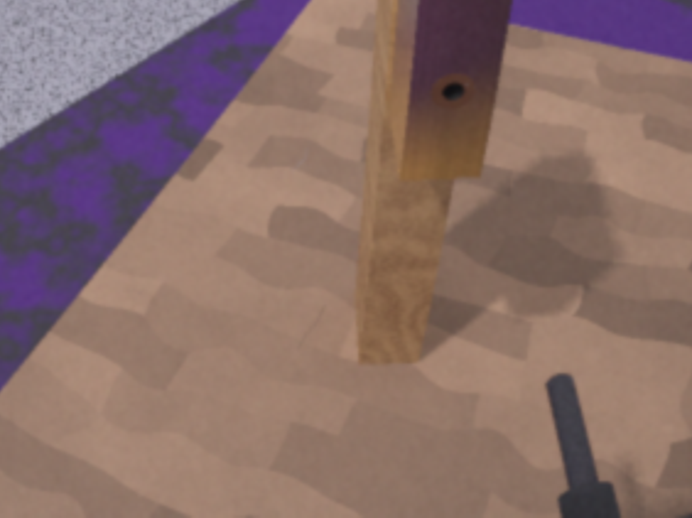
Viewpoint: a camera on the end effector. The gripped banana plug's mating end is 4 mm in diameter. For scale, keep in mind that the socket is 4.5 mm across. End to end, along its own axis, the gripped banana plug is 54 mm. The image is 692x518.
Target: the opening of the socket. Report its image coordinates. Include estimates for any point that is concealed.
(453, 91)

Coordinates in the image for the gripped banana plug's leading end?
(558, 378)

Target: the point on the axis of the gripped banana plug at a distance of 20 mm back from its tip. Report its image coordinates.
(588, 506)

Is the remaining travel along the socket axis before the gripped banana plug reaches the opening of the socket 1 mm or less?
No

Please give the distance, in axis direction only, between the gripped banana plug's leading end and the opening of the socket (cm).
6.11 cm

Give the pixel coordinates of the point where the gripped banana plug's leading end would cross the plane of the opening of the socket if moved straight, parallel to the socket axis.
(483, 98)

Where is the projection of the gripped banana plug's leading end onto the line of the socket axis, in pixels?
(518, 375)

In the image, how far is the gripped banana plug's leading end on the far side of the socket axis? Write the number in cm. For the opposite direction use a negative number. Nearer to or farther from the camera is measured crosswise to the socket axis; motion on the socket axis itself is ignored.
0.38

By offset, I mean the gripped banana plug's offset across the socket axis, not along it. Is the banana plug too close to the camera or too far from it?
Too far
